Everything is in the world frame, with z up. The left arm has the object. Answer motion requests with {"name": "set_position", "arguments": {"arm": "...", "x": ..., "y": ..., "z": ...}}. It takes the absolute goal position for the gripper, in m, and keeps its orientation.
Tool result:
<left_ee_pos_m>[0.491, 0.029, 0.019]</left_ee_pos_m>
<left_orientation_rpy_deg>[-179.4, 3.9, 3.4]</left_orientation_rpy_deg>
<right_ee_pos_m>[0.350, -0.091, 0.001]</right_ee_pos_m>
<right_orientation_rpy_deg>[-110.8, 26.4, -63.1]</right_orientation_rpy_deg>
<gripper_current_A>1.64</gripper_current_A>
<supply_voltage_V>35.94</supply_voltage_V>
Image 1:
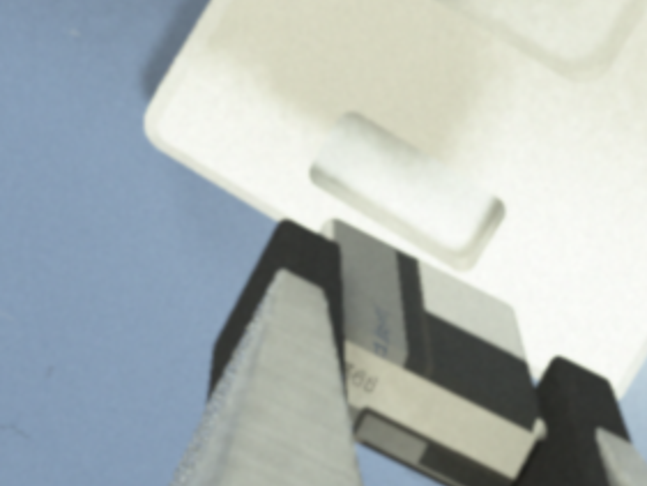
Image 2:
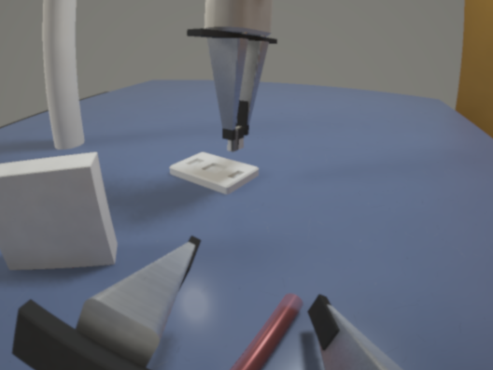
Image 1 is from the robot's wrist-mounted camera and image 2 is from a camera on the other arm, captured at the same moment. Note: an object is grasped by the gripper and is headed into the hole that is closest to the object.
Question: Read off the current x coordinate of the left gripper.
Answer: 0.491
